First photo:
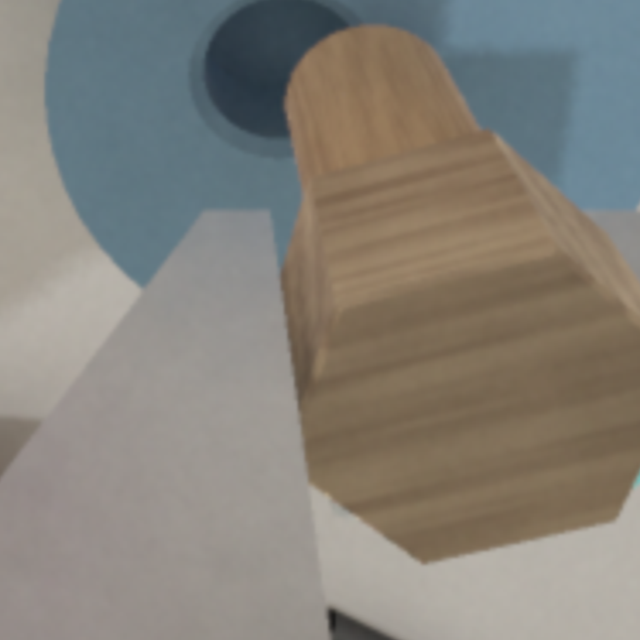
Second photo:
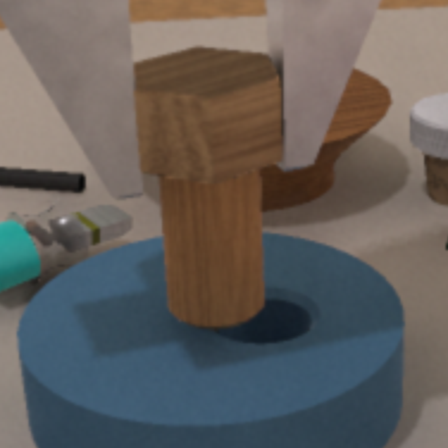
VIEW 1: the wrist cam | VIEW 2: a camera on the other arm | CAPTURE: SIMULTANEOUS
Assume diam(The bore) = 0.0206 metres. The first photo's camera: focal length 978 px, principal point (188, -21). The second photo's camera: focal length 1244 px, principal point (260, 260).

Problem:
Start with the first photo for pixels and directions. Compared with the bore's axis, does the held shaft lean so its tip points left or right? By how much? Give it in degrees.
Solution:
0°

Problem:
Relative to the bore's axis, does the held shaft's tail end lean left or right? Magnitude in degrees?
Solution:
0°

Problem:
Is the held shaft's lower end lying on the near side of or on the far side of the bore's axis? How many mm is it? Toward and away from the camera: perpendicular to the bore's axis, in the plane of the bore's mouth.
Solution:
far side, 3.9 mm

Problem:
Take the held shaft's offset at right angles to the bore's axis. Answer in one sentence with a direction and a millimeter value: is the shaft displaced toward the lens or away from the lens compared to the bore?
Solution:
It is displaced 3.9 mm away from the lens.

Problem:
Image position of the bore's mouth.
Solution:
(284, 76)

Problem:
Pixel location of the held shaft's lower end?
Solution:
(365, 93)

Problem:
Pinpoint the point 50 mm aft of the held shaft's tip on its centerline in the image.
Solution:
(474, 391)

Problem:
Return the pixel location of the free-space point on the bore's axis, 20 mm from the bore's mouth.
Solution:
(300, 158)

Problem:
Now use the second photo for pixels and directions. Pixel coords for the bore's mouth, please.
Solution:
(263, 314)

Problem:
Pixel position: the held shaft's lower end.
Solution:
(216, 309)

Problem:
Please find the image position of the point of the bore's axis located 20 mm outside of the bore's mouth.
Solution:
(260, 230)

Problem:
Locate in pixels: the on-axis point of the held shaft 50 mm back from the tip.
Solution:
(204, 85)

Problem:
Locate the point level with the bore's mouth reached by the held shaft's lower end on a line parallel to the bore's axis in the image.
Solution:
(217, 321)

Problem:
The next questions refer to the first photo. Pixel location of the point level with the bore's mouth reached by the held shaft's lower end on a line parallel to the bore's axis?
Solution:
(361, 83)
